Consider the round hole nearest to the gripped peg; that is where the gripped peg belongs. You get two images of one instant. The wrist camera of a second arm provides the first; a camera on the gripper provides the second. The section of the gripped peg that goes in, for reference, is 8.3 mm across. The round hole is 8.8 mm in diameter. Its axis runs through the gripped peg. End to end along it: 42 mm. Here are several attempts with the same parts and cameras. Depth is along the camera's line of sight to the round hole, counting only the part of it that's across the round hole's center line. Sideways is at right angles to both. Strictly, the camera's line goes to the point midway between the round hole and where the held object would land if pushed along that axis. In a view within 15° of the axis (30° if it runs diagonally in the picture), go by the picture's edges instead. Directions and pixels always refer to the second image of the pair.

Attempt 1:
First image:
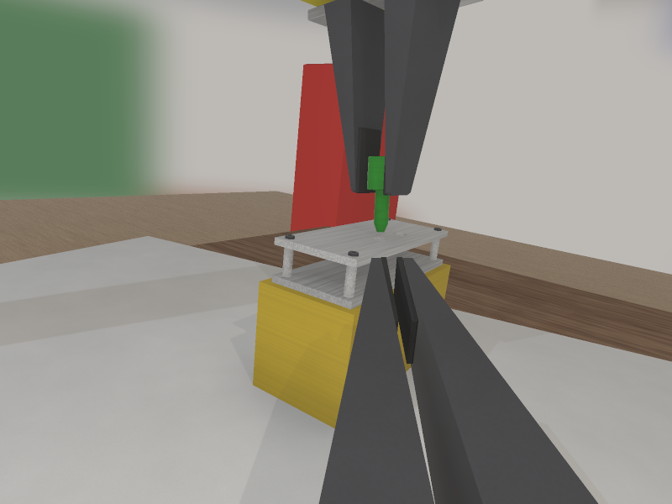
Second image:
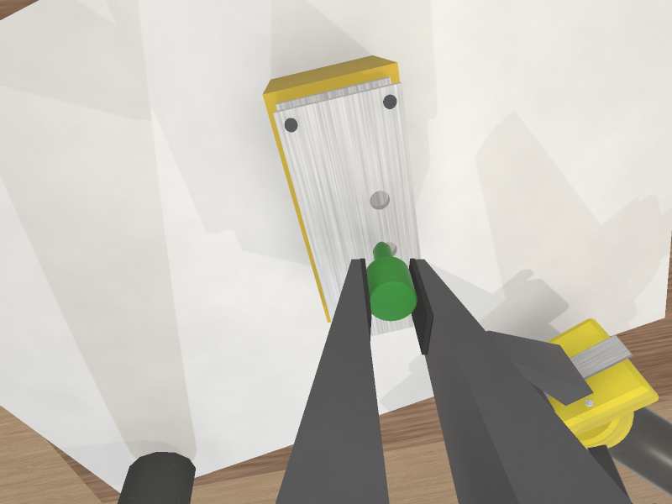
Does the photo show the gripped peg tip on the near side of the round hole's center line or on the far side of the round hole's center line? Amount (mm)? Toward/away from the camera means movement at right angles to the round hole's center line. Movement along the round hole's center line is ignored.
5.5 mm to the near side
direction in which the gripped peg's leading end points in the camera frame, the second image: [0.00, -0.51, 0.86]

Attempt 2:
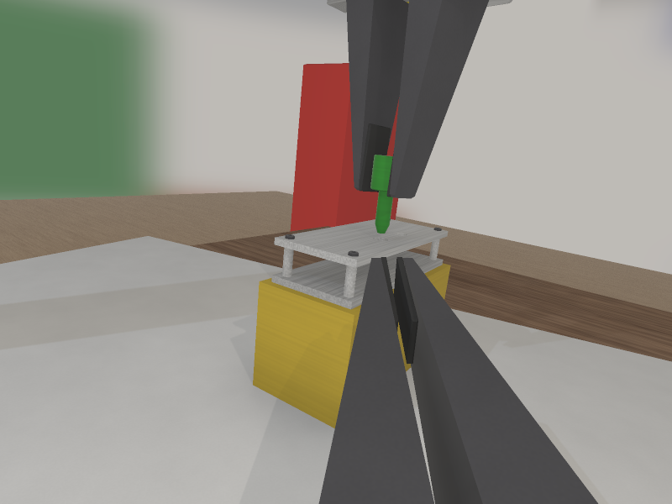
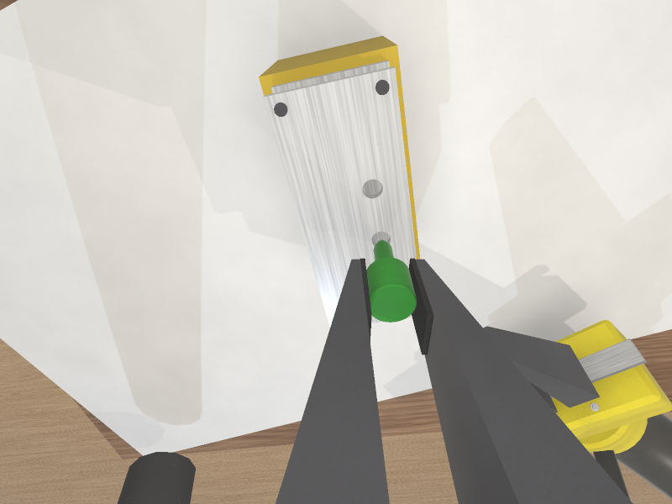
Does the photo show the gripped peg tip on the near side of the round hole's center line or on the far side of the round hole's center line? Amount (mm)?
0.0 mm
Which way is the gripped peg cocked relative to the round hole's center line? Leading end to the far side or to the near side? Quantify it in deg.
0°
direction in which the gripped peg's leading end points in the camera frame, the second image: [0.01, -0.55, 0.84]
